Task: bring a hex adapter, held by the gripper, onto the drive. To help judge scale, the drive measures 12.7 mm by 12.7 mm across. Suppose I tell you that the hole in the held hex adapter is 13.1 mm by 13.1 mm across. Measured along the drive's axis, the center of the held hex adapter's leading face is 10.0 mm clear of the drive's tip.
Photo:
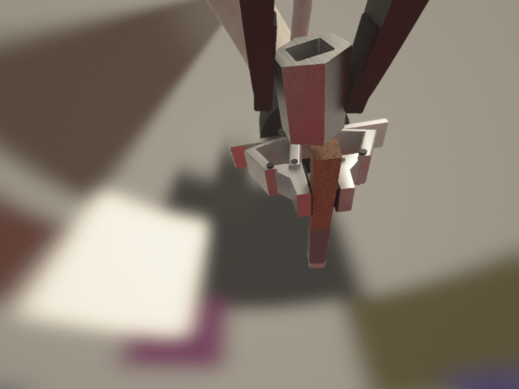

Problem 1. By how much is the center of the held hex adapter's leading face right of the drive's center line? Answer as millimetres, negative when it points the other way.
-6.6
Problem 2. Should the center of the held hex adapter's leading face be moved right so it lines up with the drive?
Yes
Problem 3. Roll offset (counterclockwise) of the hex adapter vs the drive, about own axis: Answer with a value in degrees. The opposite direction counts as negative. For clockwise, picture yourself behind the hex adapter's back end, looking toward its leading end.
15
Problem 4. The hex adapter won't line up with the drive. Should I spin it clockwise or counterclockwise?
Spin it 15° clockwise.
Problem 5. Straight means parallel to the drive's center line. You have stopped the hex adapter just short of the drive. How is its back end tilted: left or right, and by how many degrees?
Left, 3°
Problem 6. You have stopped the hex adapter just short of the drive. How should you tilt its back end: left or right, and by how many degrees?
Right, 3°
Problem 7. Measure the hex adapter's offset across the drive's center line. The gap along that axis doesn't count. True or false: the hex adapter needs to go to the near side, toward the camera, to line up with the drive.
True
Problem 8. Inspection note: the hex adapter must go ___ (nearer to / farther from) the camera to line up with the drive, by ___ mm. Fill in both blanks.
Nearer to, 3.0 mm
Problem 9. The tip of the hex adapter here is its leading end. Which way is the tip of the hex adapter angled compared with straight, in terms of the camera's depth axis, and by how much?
Toward the camera, 2°
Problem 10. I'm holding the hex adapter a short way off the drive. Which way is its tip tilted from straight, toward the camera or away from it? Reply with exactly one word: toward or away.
toward
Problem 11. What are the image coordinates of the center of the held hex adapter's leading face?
[311, 127]
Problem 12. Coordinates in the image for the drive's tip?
[325, 149]
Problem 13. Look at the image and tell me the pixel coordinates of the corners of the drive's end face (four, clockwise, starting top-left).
[310, 141], [337, 138], [342, 157], [313, 160]
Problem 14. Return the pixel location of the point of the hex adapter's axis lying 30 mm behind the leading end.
[309, 54]
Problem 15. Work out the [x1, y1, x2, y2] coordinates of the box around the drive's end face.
[310, 138, 342, 160]
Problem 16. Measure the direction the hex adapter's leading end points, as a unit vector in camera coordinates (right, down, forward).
[0.21, 0.62, 0.76]
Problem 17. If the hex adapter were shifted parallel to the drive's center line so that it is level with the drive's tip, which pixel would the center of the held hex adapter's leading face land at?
[311, 144]
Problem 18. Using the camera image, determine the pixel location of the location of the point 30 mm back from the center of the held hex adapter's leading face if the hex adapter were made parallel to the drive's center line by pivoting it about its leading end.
[313, 56]
